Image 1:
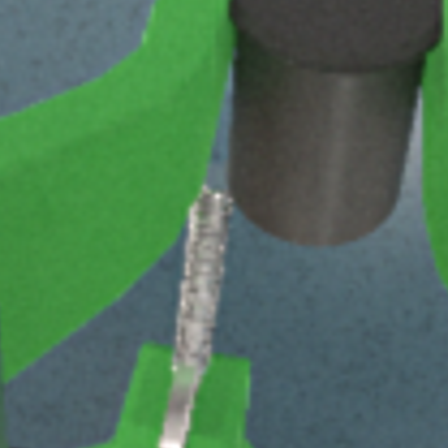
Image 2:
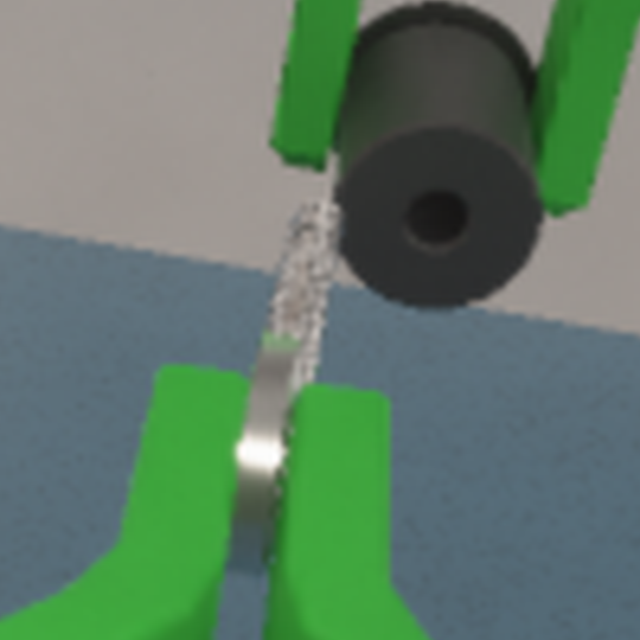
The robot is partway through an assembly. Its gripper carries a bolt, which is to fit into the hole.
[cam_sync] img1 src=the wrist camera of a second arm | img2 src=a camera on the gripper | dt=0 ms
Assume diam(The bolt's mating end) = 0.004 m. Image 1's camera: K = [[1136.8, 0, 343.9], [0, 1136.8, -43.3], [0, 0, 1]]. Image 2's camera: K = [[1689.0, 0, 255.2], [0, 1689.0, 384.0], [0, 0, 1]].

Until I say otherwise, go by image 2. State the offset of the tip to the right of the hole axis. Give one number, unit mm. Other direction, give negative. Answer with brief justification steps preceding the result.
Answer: Tip at (317, 219), hole at (437, 220)
Gap along the axis ≈ 2.2 mm
Pushed straight in, it lands at (319, 207)
Its miss has a component of 118.2 px to the left
Scale that way ≈ 12.94 px/mm
Offset = 118.2 / 12.94 = 9.1 mm
Final answer: -9.1
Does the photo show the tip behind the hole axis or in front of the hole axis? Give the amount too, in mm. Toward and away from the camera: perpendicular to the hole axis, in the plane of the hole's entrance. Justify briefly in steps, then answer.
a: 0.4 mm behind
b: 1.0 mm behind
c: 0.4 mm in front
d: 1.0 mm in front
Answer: Image 2: tip at (317, 219), hole at (437, 220)
Image 1: tip at (216, 177), hole at (313, 179)
Let g be the gap along the axis, d the offset away from image 2's camera, and s the offset to the right in image 2
s ≈ -9.1 mm
In image 2 it looks -0.6 mm out along the axis: 0.44 g + 0.89 d + 0.07 s = -0.6
In image 1 it looks 1.0 mm out along the axis: 0.67 g - 0.73 d + 0.13 s = 1.0
Solving: g = 2.1 mm, d = -1.0 mm
Final answer: d
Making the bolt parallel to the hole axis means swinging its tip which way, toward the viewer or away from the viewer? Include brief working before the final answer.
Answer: If it were straight, the bolt would be seen about 26° from end-on
It's seen about 24° from end-on
Its back end leans 26 - 24 = 2° toward the viewer, so its tip points away from the viewer
Final answer: toward
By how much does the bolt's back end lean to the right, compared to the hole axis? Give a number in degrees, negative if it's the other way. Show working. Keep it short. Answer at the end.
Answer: Tip at (317, 219)
30 mm back along its center line: (273, 419)
If it were straight, that would be at (298, 435)
The difference has a component of 24.5 px to the left
At about 16.31 px/mm, that's 24.5 / 16.31 = 1.5 mm
Its back end leans asin(1.5 / 30) = 3° that way, so its tip points to the right
Final answer: -3
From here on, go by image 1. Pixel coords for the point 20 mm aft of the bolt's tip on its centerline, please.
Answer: (198, 309)
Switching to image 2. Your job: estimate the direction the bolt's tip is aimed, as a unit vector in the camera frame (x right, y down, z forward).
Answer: [0.12, -0.49, 0.86]
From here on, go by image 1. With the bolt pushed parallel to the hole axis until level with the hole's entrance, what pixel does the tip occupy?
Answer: (217, 162)
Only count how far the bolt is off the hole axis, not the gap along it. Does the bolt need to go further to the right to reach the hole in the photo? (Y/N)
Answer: Y
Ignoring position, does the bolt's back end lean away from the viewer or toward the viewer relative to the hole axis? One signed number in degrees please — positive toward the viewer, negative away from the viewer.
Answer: 1
